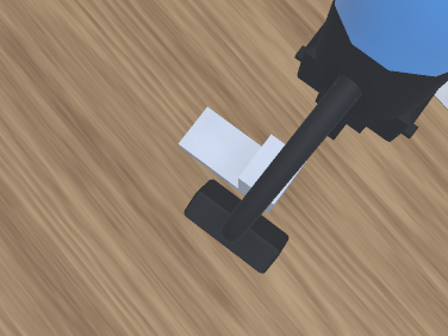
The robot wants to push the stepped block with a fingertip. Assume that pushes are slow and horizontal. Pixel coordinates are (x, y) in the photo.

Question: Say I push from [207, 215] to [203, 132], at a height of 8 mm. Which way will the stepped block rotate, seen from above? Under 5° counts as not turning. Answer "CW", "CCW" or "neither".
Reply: CW
